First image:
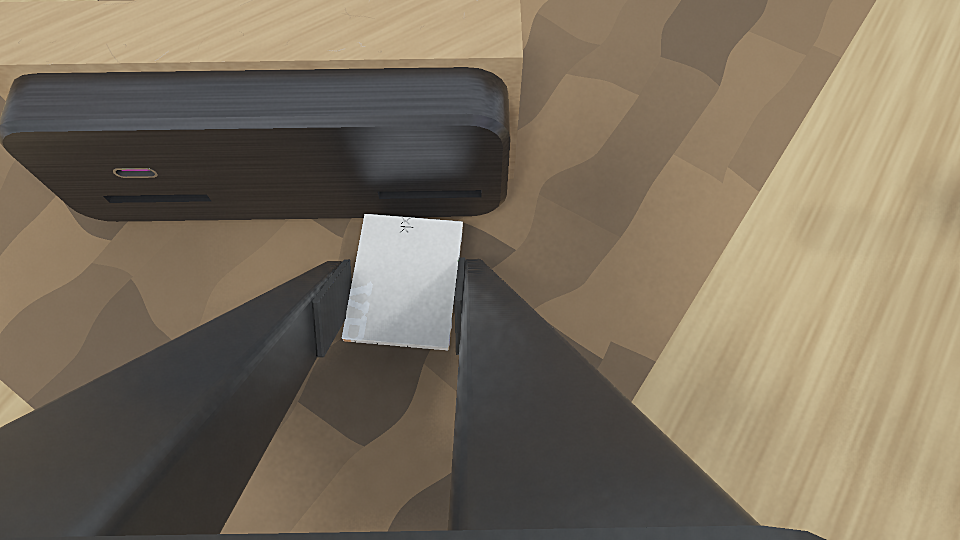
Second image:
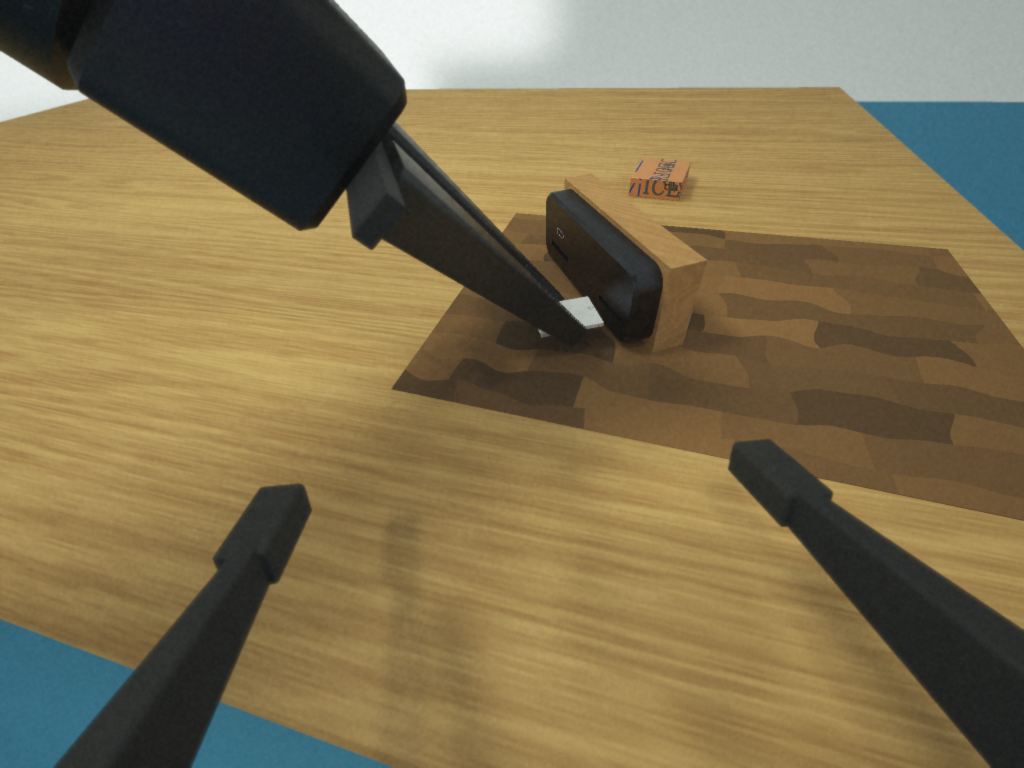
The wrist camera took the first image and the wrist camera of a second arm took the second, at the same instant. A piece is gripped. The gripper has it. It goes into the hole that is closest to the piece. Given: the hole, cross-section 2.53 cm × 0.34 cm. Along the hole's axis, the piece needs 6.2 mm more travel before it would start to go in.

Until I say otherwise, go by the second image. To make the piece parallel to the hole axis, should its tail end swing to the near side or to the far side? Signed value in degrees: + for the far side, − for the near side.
-5
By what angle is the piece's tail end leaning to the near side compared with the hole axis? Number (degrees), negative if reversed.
-5
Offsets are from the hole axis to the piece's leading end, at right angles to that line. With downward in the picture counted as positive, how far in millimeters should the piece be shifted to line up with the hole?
+1 mm
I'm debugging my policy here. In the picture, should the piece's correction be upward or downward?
Downward
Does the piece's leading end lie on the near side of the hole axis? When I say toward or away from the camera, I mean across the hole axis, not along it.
No
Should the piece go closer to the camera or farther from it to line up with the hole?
Closer
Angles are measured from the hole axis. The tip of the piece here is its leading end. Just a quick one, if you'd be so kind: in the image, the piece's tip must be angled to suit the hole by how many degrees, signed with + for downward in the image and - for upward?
-3°
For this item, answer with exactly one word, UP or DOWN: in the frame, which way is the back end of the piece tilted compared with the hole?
UP
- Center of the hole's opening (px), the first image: (429, 194)
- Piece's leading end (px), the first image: (414, 219)
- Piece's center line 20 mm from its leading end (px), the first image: (402, 295)
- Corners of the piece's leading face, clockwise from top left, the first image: (364, 213), (462, 221), (463, 225), (366, 217)
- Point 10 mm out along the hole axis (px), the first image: (429, 230)
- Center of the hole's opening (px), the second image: (610, 309)
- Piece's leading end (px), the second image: (595, 310)
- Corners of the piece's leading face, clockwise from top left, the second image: (588, 296), (604, 322), (603, 325), (587, 299)
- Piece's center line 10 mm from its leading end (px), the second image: (576, 313)
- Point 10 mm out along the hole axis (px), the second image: (592, 314)
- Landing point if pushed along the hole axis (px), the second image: (606, 307)
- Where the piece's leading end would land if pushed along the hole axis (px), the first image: (414, 197)
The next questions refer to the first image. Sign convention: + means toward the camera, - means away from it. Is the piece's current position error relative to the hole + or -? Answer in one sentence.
The error is -.
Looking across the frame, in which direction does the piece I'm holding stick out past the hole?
To the left.
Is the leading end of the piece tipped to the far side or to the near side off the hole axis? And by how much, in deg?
1° to the near side
